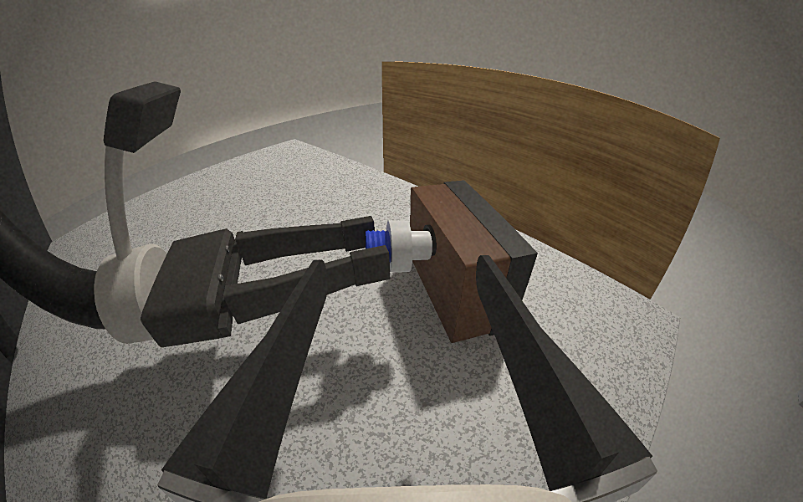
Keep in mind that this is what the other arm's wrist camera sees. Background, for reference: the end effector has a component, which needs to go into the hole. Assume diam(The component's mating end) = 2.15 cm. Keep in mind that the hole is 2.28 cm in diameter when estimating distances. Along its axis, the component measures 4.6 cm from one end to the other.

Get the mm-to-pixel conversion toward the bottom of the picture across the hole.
1.2
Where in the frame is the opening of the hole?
(427, 240)
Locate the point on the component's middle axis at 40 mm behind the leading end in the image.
(374, 246)
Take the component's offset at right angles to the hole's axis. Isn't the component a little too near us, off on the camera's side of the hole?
Yes
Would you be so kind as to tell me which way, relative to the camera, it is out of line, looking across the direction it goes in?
Toward the camera
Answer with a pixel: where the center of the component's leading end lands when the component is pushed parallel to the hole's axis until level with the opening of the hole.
(443, 243)
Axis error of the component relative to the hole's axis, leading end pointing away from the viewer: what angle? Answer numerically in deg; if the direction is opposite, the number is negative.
-4
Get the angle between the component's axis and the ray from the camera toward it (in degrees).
76 degrees
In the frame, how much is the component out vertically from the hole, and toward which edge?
3.8 mm, toward the bottom edge
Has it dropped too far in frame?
Yes
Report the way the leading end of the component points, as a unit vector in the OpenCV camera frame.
[0.99, -0.03, 0.15]
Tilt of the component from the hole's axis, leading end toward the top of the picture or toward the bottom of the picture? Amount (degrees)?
Down, 7 degrees
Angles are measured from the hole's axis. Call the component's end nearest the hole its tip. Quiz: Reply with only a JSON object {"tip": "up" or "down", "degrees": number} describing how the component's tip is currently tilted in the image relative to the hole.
{"tip": "down", "degrees": 7}
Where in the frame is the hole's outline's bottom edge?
(429, 253)
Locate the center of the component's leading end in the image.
(428, 245)
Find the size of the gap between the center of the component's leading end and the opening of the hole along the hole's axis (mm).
11.6 mm
